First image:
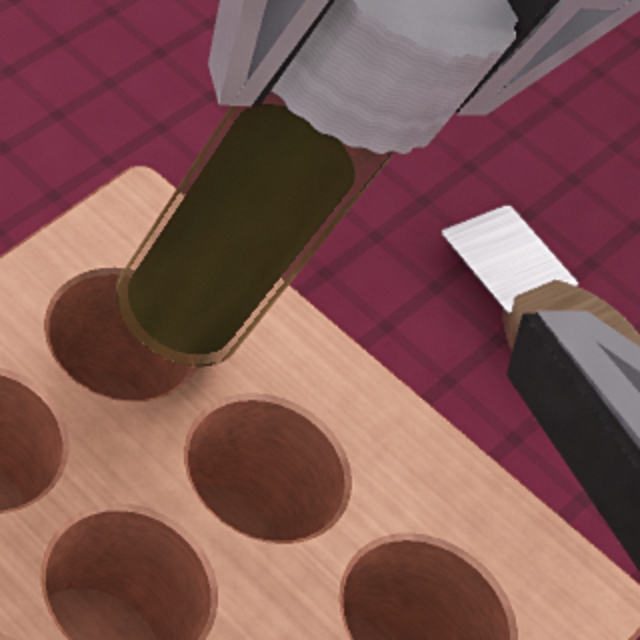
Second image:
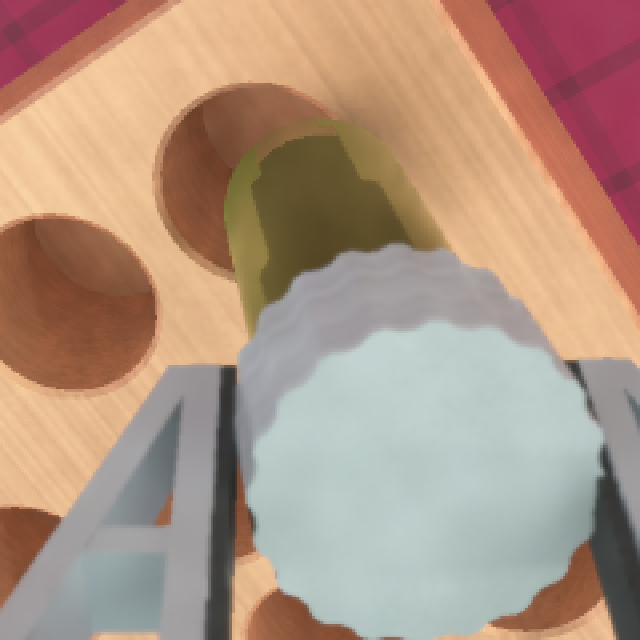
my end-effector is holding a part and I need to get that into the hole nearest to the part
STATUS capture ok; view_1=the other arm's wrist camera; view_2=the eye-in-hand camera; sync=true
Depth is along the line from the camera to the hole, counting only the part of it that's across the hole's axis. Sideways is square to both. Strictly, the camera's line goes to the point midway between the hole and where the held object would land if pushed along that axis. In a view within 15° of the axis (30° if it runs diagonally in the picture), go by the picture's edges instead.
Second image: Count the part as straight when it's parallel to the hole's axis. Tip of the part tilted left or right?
Left
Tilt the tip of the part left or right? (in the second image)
Right
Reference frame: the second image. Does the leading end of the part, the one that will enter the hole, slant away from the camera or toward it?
away
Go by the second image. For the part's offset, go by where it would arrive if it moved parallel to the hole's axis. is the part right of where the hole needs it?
yes
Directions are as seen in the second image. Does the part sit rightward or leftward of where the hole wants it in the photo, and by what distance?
Rightward, 5.8 mm
